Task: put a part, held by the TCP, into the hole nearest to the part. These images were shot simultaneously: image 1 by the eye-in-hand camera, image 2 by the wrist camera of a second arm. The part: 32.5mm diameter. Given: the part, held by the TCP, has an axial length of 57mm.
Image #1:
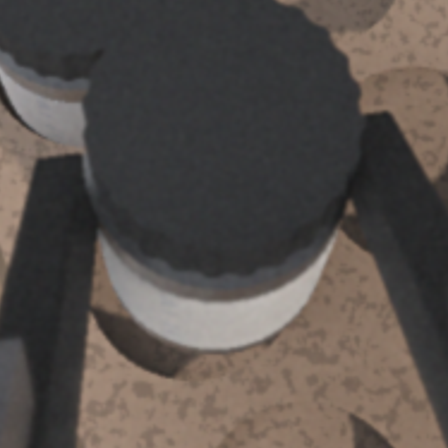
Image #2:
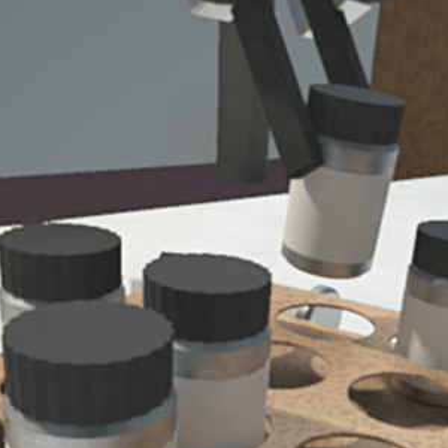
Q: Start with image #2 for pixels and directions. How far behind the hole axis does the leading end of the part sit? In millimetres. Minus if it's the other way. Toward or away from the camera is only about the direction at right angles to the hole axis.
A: -2.1
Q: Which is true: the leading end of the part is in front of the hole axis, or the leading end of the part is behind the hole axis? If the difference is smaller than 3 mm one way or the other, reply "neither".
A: neither
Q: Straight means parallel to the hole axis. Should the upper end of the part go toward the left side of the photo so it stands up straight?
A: Yes
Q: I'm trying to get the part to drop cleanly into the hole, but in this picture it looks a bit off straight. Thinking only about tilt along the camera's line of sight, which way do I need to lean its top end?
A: Away from the camera
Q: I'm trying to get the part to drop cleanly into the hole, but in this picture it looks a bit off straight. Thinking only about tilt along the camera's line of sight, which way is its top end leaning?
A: Toward the camera
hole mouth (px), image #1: (191, 270)
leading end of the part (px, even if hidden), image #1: (213, 249)
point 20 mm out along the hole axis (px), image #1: (193, 251)
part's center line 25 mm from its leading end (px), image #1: (216, 200)
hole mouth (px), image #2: (325, 320)
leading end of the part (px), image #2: (325, 263)
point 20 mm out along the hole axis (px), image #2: (330, 268)
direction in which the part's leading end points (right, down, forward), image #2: [-0.16, 0.87, 0.47]
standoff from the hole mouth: 22.2 mm
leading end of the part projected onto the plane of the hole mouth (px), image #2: (319, 322)
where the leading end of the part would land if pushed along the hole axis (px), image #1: (209, 271)
